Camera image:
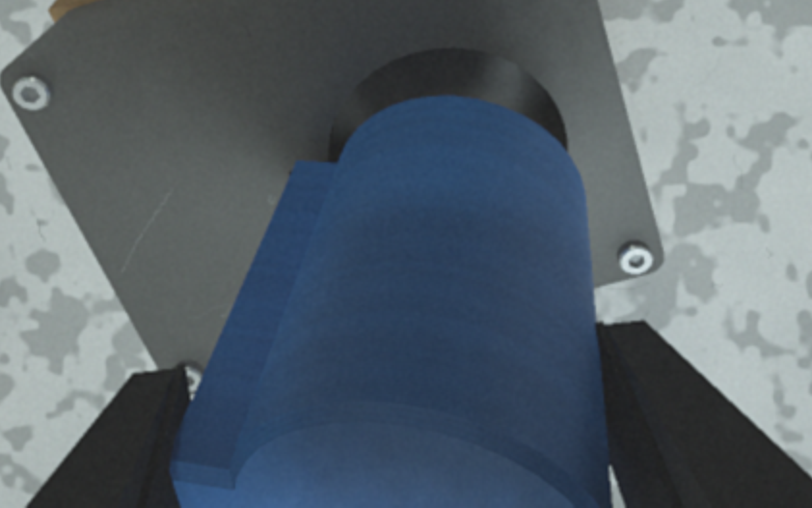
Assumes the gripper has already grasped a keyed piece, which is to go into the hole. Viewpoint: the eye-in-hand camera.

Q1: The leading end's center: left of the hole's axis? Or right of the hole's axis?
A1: right

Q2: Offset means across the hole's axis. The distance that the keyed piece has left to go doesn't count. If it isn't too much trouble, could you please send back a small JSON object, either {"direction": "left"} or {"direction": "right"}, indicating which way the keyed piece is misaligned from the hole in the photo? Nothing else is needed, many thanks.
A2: {"direction": "right"}

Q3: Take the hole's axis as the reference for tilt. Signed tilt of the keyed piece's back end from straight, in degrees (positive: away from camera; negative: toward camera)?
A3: +6°

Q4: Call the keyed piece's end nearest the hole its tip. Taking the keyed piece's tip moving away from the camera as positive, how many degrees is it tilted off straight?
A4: -6°

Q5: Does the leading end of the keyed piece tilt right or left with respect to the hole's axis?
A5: right

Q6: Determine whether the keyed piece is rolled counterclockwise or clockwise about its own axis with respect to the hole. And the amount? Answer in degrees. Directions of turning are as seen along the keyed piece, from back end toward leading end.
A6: clockwise, 15°

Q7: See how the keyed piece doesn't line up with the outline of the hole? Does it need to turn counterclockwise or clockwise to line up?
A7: counterclockwise

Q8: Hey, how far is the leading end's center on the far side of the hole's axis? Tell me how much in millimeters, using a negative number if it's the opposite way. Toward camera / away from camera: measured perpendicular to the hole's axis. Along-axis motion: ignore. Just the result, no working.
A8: 2.2

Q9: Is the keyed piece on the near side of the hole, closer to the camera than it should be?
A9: No

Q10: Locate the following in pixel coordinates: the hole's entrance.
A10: (448, 156)

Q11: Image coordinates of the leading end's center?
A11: (458, 192)

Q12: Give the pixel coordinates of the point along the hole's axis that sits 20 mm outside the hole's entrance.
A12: (457, 240)

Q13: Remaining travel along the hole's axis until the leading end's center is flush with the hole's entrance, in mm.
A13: 6.9 mm

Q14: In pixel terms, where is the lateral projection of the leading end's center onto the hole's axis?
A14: (450, 182)

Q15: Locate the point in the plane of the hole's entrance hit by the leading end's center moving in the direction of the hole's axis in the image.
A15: (455, 166)
